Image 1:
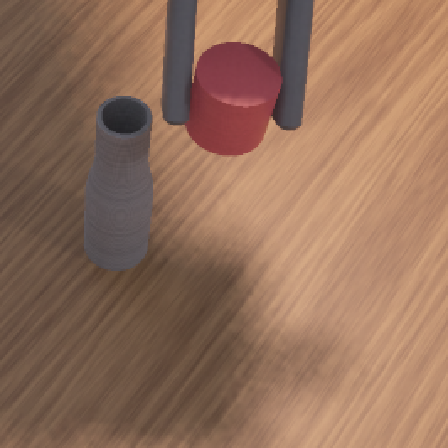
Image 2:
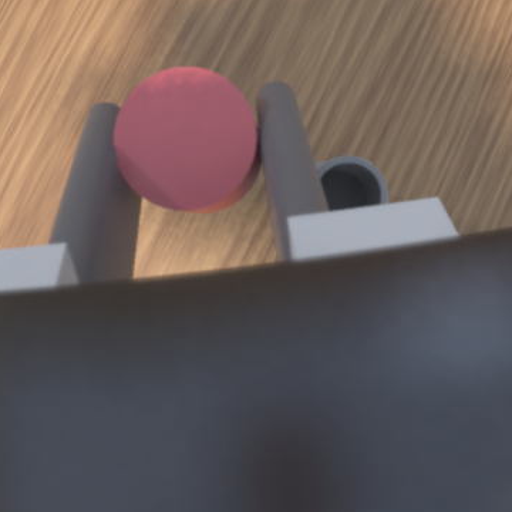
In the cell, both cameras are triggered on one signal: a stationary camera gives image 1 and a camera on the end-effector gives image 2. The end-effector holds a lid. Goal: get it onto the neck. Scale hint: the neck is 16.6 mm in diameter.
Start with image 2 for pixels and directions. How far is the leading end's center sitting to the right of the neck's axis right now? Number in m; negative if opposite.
-0.029
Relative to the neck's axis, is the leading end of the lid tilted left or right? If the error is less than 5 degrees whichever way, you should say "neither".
neither
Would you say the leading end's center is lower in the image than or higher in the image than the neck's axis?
higher
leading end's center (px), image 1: (224, 124)
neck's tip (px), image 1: (124, 116)
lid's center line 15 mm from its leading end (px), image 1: (234, 89)
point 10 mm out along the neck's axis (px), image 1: (125, 94)
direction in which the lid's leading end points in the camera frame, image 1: [-0.03, 0.60, 0.80]
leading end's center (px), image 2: (202, 152)
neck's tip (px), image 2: (348, 195)
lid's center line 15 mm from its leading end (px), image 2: (190, 142)
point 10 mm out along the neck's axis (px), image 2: (356, 192)
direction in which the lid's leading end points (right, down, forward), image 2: [0.01, 0.13, 0.99]
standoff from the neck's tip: 0.012 m
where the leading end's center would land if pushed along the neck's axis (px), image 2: (206, 159)
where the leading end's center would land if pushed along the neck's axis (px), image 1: (220, 149)
